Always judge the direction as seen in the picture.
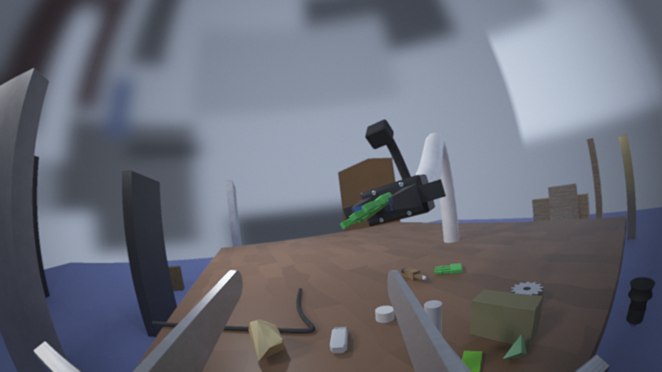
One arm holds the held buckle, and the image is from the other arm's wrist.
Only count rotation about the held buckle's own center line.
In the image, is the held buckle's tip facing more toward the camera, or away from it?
Toward
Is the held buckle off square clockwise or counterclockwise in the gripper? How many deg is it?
Counterclockwise, 20 degrees
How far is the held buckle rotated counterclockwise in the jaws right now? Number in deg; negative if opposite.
20
